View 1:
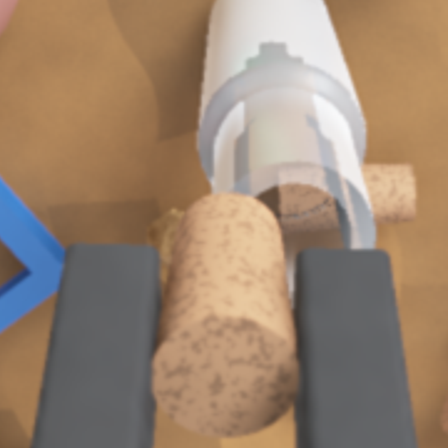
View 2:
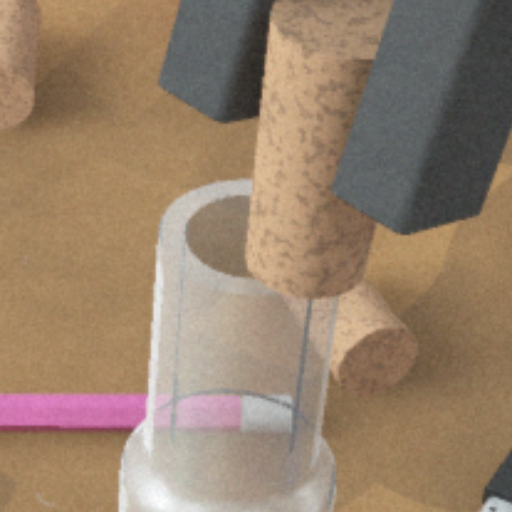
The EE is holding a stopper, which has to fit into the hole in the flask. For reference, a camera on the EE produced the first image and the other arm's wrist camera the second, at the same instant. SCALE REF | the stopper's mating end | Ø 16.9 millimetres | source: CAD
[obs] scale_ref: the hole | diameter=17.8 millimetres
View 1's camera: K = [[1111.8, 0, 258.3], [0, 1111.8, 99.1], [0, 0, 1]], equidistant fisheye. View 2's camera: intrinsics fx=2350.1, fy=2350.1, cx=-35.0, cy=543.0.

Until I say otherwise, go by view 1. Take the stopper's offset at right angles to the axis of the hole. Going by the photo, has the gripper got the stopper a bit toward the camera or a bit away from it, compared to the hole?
A bit toward the camera, 1.0 mm.
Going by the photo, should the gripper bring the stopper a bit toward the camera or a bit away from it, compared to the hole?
A bit away from the camera, 1.0 mm.
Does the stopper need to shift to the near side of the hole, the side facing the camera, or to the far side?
far
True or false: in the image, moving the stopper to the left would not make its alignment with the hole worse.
False
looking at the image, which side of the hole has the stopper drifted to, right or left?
left
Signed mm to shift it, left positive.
-9.6 mm
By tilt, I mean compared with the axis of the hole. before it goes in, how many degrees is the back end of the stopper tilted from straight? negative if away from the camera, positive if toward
-3°
